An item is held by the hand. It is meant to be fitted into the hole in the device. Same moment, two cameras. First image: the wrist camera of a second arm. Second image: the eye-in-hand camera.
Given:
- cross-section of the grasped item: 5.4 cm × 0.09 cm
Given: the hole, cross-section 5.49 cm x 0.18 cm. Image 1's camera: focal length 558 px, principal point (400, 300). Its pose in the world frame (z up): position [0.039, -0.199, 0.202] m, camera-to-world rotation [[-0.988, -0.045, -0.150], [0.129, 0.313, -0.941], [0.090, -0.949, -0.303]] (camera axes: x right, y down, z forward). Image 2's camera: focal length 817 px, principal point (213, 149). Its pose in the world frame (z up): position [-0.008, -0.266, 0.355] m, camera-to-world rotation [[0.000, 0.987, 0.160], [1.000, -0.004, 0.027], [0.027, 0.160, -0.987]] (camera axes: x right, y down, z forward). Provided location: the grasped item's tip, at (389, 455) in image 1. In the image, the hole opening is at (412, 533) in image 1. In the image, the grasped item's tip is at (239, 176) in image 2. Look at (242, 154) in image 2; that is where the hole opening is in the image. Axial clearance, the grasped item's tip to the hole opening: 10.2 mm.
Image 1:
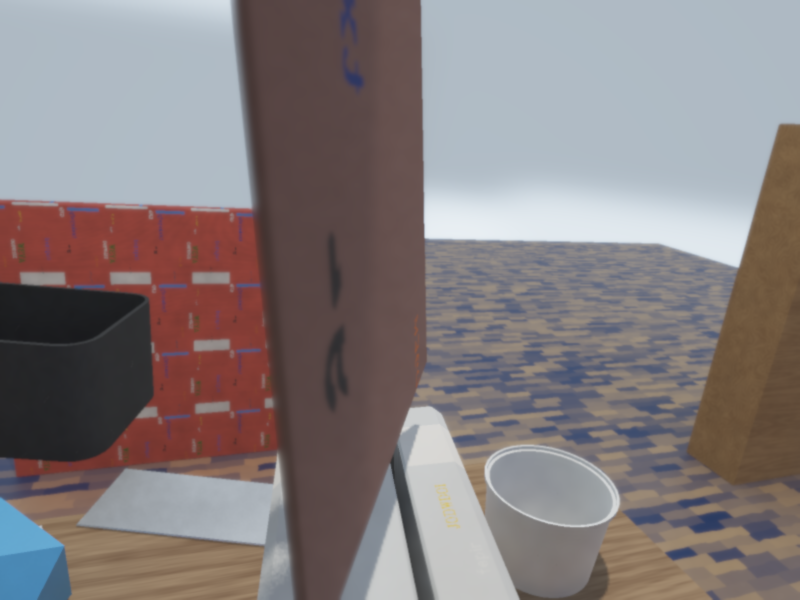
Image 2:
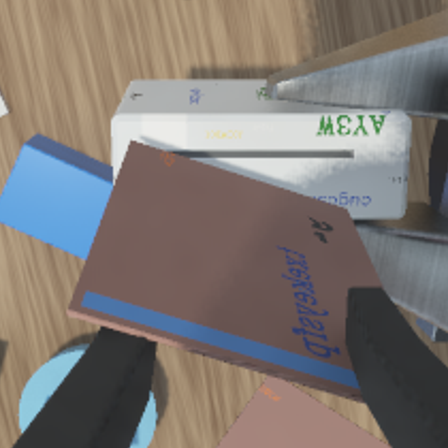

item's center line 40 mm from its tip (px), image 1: (374, 81)
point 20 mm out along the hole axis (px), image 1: (408, 379)
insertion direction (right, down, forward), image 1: [0.03, 0.96, 0.29]
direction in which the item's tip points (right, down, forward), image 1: [0.03, 0.96, 0.29]
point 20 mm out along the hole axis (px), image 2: (245, 179)
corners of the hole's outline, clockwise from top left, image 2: (133, 151), (350, 151), (350, 157), (133, 157)
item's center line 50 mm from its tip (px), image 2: (248, 262)
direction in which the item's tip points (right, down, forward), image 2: [0.00, -0.27, 0.96]
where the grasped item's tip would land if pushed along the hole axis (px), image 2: (238, 163)
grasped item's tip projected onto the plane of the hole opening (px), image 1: (392, 530)
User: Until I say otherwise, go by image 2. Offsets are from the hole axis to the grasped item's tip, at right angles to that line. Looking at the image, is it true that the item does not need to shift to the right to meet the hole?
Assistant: No
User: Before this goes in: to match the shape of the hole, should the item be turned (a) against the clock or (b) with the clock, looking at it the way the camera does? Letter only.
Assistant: a
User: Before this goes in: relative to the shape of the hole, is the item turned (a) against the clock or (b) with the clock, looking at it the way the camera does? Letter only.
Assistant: b
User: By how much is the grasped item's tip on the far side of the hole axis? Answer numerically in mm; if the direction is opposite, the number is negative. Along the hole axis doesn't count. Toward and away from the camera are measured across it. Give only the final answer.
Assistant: 2.2
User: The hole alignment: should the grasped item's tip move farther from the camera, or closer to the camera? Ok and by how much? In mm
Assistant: closer, 2.2 mm
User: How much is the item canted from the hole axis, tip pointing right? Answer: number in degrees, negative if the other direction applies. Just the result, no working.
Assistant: 0
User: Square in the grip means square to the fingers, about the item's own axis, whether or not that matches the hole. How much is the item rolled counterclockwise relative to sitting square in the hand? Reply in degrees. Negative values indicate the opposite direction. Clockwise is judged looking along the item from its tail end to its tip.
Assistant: -18
